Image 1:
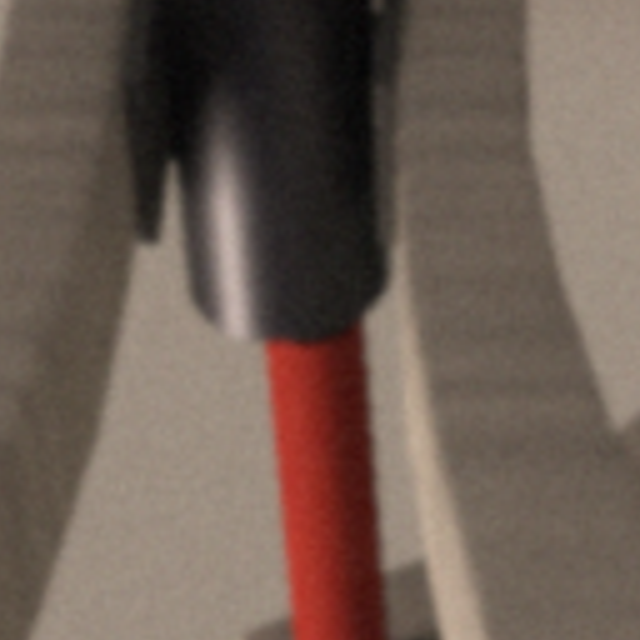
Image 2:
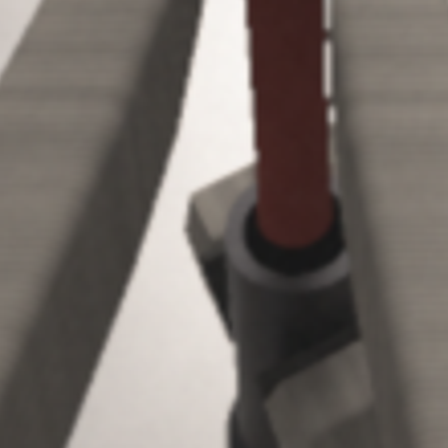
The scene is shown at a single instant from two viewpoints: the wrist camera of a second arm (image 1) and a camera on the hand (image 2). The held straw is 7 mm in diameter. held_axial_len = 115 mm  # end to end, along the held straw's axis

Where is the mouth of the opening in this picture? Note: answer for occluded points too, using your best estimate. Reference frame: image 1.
[290, 272]
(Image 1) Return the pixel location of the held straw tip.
[313, 311]
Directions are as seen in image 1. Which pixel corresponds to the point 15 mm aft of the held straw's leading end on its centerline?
[327, 473]
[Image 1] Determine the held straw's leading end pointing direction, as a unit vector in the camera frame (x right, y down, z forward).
[-0.04, -0.88, -0.47]
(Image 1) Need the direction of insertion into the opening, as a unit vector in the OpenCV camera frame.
[-0.04, -0.88, -0.47]
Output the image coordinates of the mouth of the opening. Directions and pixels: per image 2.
[297, 228]
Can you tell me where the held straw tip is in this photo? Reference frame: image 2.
[295, 214]
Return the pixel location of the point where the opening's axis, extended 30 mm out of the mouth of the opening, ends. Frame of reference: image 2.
[287, 14]
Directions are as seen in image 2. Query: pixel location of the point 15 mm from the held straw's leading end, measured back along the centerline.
[290, 110]
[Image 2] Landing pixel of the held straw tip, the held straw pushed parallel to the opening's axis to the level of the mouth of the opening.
[296, 240]
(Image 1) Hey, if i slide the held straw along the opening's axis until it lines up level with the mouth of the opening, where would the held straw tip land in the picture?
[309, 265]
